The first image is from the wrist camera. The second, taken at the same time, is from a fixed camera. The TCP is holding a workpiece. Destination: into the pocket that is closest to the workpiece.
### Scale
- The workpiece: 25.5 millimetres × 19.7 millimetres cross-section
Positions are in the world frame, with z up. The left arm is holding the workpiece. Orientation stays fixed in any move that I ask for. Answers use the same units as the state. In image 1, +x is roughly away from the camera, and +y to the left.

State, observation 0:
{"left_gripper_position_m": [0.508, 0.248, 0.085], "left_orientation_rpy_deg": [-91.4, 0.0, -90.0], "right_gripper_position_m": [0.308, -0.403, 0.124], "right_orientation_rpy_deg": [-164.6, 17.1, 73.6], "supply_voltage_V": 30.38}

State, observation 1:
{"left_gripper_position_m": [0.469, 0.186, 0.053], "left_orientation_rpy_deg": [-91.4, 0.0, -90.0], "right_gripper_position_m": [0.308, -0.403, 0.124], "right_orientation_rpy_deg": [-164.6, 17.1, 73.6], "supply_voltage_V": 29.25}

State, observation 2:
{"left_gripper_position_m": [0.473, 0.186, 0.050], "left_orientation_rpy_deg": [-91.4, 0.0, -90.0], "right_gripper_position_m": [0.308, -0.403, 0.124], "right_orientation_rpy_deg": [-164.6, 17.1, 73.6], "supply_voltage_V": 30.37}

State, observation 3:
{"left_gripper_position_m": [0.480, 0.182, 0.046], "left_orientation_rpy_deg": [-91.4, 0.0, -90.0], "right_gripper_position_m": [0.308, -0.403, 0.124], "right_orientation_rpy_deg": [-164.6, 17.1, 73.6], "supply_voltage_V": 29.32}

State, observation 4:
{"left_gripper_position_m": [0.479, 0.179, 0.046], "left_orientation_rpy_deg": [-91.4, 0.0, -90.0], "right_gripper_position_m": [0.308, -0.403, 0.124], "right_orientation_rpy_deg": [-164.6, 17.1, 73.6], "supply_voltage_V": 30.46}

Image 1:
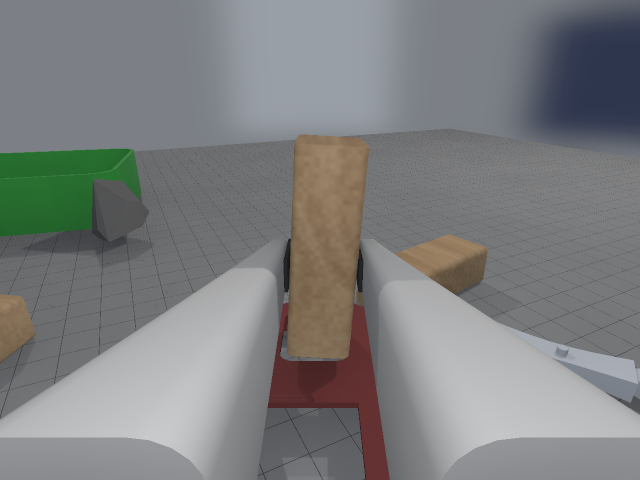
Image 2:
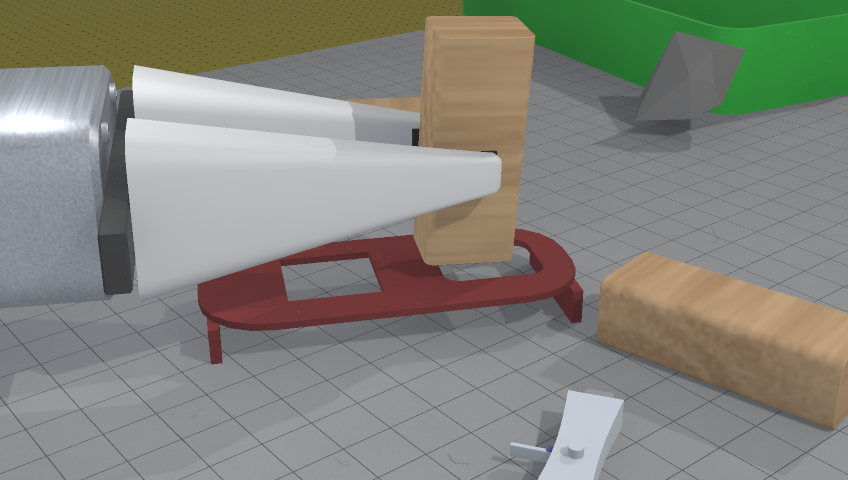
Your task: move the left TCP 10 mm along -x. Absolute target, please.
[0.469, 0.179, 0.046]
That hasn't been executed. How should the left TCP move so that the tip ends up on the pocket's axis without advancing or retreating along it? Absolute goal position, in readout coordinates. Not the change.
[0.487, 0.180, 0.046]
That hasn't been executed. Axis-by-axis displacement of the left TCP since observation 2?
[0.006, -0.007, -0.004]
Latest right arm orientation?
[-164.6, 17.1, 73.6]
